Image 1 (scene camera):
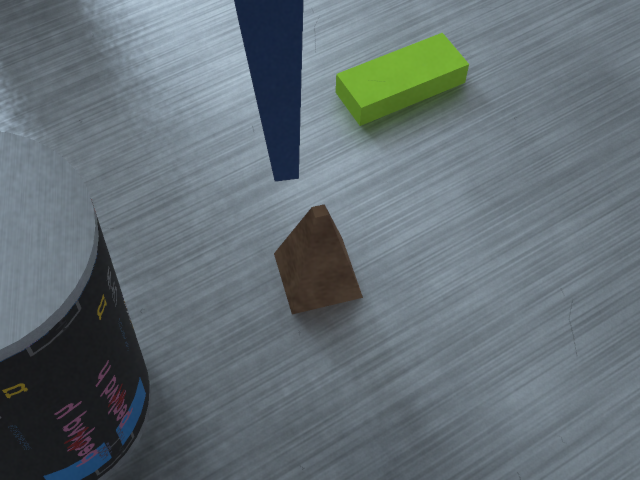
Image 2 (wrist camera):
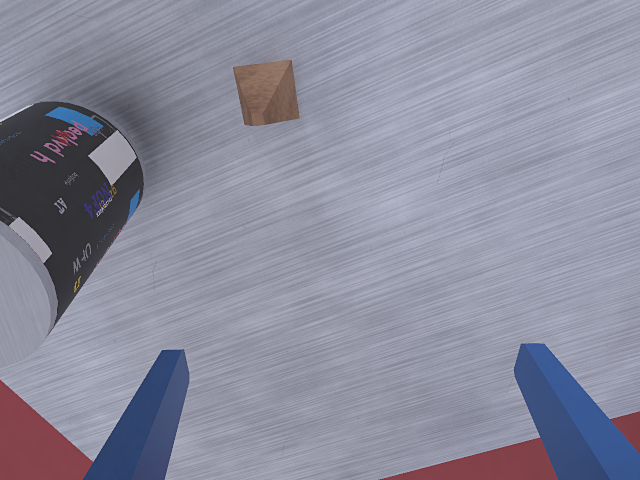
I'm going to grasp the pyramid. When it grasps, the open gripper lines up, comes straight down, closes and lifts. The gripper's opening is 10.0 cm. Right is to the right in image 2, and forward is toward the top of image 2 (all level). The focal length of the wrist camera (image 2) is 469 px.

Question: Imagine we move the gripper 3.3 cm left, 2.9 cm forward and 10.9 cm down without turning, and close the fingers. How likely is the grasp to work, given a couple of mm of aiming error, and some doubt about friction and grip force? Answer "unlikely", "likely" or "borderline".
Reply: unlikely
